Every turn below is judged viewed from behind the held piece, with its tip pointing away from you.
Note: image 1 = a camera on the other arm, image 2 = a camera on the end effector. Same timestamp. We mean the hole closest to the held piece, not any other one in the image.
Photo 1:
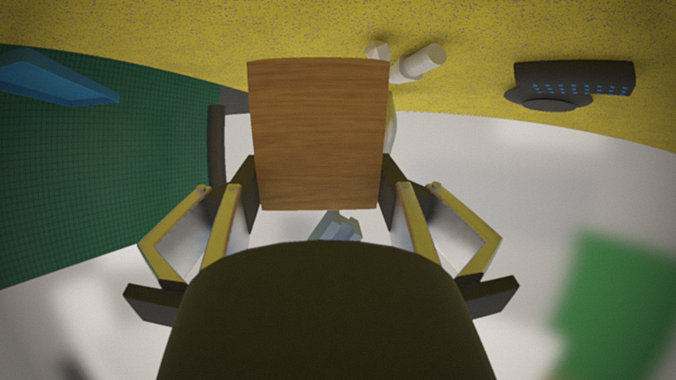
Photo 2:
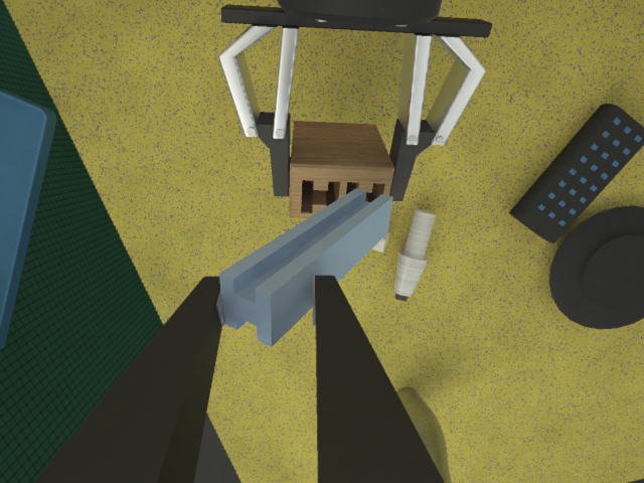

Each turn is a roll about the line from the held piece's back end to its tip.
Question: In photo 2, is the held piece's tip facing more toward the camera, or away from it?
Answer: Away

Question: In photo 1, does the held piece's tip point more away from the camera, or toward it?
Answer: Toward
